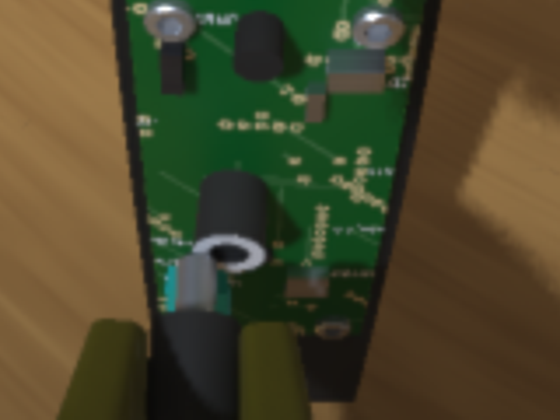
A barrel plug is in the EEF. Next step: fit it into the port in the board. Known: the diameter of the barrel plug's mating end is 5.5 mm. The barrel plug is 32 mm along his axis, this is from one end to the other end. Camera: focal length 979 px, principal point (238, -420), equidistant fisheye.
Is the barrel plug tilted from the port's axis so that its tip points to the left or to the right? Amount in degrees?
4° left
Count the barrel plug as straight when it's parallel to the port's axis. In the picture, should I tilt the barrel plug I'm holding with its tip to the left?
No
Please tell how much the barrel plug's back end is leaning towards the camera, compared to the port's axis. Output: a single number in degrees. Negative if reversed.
-5
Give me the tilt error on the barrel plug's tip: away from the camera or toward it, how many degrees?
Toward the camera, 5°
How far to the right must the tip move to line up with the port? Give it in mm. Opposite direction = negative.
4.4
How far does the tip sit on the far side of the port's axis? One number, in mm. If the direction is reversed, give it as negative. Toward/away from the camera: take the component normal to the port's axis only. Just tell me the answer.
1.4
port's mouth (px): (228, 253)
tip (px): (197, 257)
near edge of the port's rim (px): (230, 243)
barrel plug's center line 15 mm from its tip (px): (194, 350)
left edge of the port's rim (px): (207, 252)
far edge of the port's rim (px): (227, 263)
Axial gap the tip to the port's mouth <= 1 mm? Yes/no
yes
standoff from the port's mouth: 0.4 mm
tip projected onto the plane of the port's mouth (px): (197, 255)
